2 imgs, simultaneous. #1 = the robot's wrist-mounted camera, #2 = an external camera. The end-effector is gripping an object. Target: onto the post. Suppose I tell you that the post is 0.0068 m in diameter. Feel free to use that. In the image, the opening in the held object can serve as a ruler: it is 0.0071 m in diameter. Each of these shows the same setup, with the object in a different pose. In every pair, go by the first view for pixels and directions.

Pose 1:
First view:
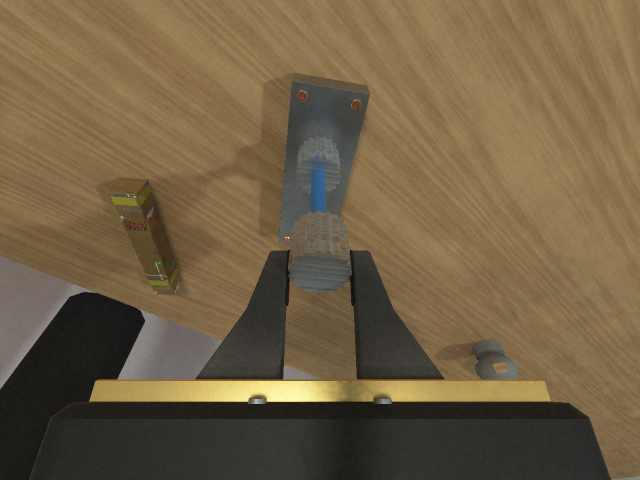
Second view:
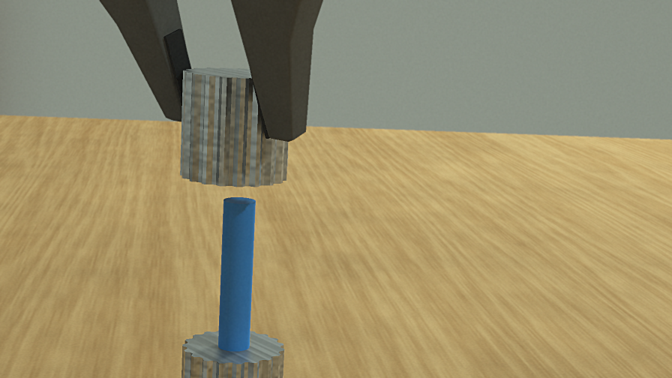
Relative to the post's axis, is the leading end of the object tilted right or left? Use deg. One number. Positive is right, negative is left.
0
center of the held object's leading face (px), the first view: (319, 232)
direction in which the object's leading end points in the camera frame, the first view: [0.00, -0.68, 0.74]

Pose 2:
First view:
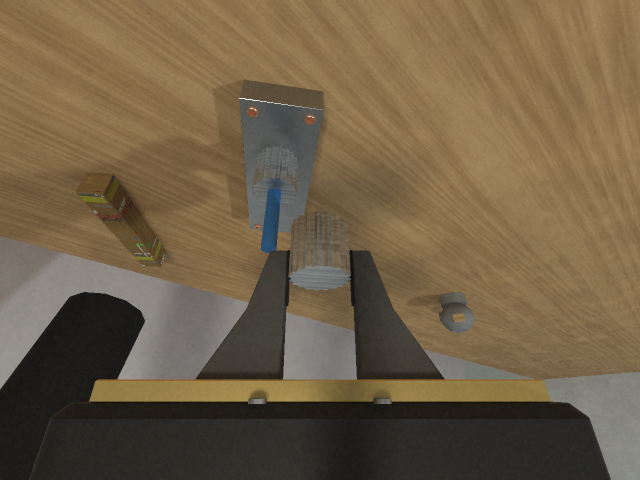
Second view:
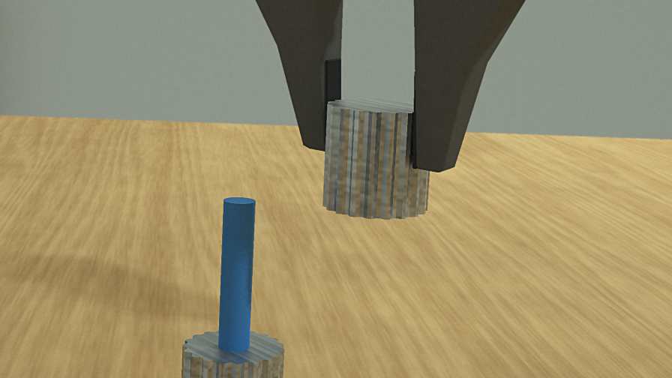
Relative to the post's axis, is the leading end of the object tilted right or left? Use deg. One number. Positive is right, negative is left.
0
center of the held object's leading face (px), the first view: (319, 227)
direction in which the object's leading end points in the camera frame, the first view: [0.00, -0.86, 0.51]

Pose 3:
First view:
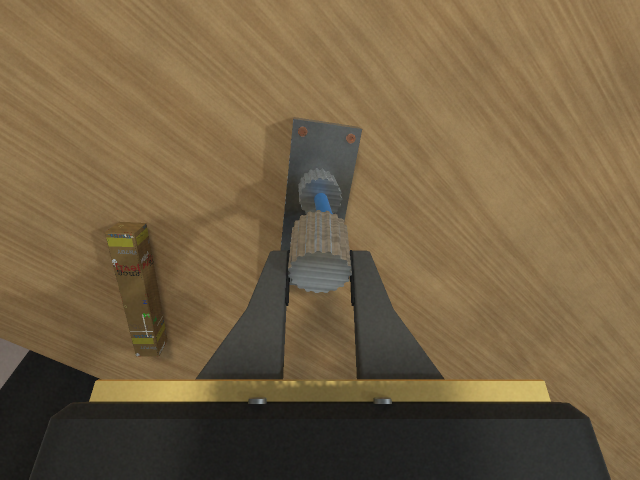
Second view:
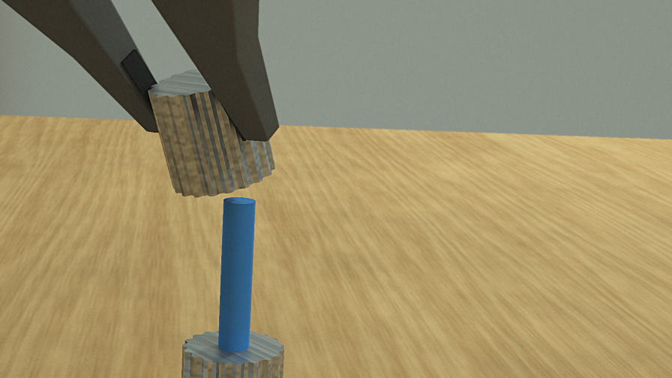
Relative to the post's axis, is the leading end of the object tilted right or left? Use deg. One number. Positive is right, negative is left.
8
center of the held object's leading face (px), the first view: (319, 232)
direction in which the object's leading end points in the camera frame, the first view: [0.00, -0.68, 0.74]
